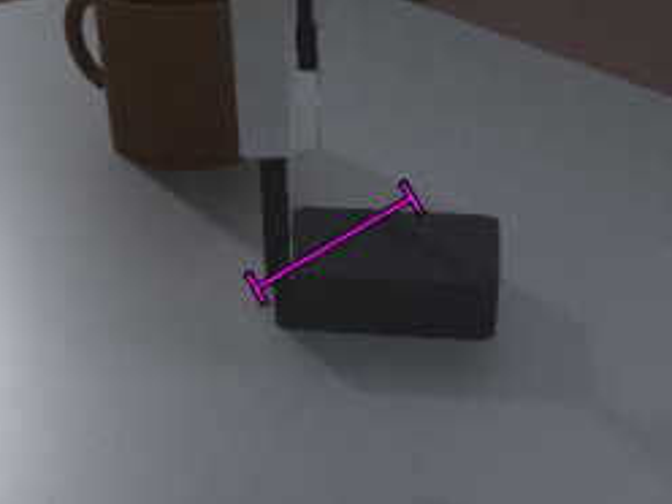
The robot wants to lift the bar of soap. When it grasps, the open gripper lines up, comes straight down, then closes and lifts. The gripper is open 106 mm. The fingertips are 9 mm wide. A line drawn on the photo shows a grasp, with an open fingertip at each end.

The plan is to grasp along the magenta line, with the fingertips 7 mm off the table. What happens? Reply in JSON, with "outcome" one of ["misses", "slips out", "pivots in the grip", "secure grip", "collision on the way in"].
{"outcome": "slips out"}
